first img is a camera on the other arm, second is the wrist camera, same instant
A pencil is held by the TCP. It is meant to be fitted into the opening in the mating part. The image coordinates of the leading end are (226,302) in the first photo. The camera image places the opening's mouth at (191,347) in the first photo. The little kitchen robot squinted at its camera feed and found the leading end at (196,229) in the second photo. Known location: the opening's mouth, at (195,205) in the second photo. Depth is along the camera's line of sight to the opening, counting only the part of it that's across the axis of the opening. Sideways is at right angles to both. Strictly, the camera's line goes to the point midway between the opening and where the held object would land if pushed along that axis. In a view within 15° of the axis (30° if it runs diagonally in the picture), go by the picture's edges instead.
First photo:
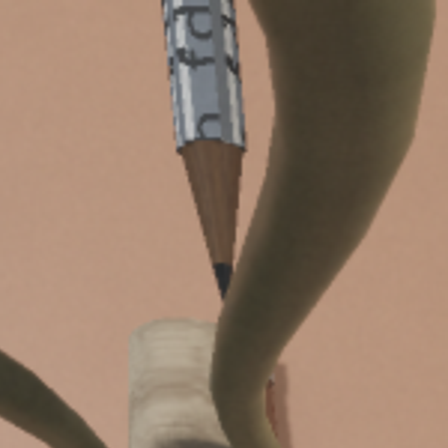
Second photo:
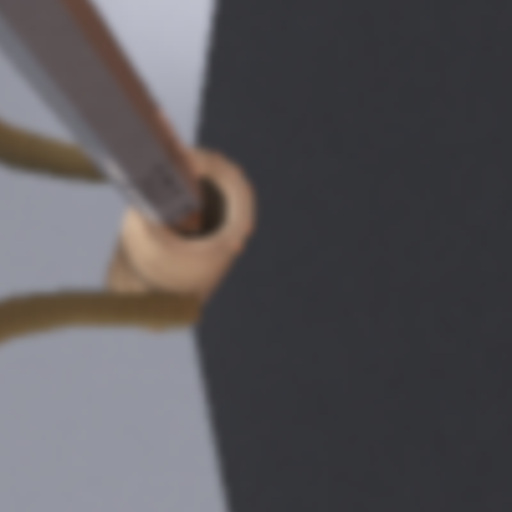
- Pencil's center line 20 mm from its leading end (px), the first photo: (211,141)
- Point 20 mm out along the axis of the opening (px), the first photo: (189,212)
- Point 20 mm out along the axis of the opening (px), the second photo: (217,161)
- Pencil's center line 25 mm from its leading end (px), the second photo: (156,175)
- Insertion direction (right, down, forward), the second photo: [-0.33, 0.16, 0.93]
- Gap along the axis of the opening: 5.9 mm
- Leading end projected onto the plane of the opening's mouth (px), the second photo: (190,241)
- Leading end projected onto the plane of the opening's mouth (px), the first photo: (226,343)
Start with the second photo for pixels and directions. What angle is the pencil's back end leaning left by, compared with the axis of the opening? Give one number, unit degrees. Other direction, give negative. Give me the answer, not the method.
17
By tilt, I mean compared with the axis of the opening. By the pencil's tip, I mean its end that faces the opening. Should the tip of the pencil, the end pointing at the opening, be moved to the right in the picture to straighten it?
No
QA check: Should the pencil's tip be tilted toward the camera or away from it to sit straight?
The tip should be tilted 9° toward the camera.
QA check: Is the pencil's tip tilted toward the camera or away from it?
The tip is tilted 9° away from the camera.
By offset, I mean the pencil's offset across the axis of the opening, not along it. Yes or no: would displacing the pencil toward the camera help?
No
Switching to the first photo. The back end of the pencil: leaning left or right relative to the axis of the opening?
Left
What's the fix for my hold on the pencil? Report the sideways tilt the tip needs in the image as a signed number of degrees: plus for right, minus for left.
-5°
